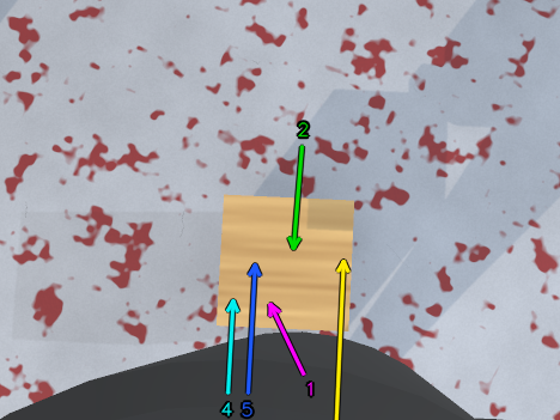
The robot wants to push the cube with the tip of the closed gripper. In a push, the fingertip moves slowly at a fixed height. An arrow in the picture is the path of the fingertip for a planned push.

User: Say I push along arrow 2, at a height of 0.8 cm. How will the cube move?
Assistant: It slides along with almost no turn.
